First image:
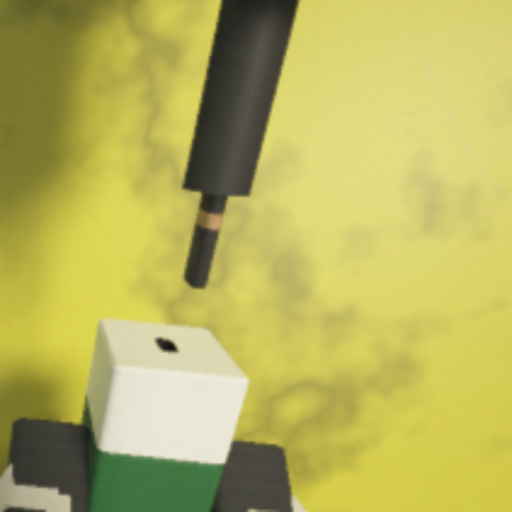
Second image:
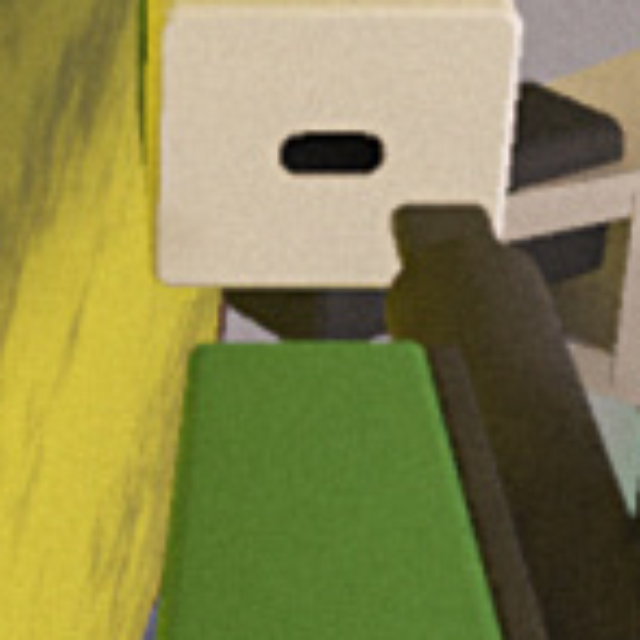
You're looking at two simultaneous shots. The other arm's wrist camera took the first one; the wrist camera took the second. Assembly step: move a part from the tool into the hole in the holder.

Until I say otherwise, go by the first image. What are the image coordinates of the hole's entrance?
(166, 345)
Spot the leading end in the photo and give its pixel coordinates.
(193, 283)
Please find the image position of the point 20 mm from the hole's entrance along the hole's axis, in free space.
(206, 168)
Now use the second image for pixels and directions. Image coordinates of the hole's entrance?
(331, 154)
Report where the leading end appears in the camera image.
(438, 217)
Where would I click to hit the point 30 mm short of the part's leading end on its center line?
(538, 542)
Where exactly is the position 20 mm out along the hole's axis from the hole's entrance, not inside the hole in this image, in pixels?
(373, 329)
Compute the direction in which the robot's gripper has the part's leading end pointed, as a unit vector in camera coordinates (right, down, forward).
[0.00, -0.54, 0.84]
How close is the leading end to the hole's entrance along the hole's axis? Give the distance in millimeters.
9 mm
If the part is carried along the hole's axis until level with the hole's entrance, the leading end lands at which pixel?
(417, 148)
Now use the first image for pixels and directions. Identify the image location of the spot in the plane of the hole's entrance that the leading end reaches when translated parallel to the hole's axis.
(176, 358)
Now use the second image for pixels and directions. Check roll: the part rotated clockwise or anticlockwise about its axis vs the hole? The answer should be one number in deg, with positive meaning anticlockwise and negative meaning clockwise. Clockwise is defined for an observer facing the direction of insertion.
0
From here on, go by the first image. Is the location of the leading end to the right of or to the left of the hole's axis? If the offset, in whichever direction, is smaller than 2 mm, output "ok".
ok
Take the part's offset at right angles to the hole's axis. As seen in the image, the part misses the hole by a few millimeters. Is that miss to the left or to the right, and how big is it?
To the right, 1 mm
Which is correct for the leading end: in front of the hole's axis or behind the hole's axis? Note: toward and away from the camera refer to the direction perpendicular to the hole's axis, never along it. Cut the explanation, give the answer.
in front
